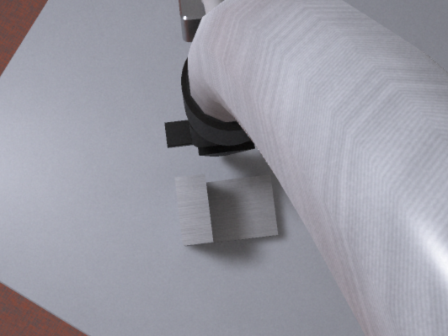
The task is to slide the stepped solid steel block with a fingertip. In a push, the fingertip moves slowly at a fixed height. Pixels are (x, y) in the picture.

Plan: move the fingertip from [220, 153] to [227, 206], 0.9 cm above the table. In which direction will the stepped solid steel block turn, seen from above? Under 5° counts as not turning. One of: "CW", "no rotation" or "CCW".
CW
